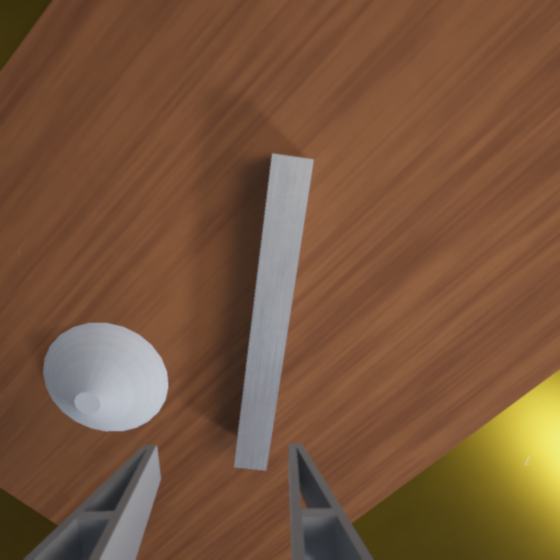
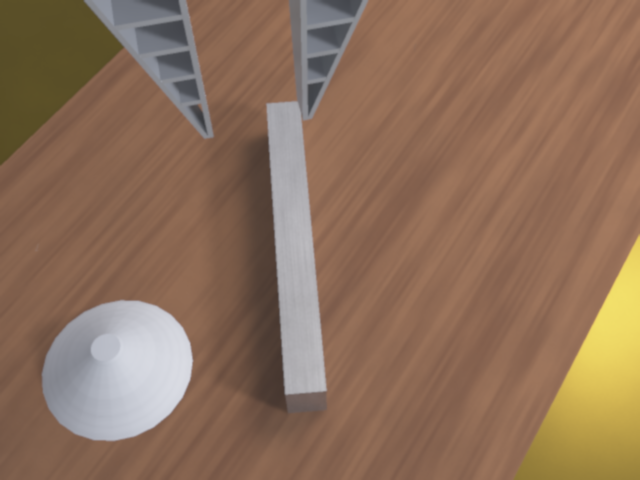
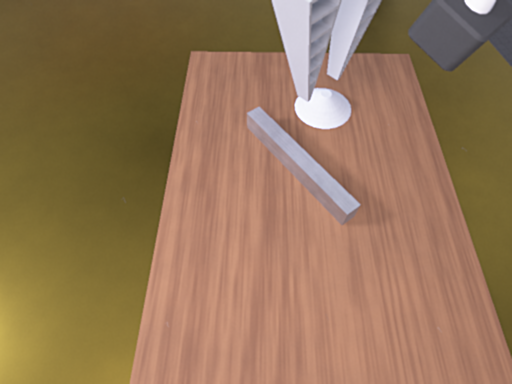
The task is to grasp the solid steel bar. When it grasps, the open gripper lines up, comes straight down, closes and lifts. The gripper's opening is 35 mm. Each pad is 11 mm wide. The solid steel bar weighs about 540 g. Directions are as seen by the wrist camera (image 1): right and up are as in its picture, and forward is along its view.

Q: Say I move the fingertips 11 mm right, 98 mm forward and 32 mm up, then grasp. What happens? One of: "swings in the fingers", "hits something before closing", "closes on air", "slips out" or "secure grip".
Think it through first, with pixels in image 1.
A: Open fingertips: [238, 312] and [305, 311]
Their height above the table: 7 mm
Way in: clear.
The fingers overlap it by 17 mm from their tips.
Width at the pads: 19 mm
Once gripped, the pads press on it about 5° from head-on.
Weight: about 540 g
Center of mass: [269, 322], 4 mm horizontally from the middle of where it's gripped
The pads can hold that.
Answer: secure grip
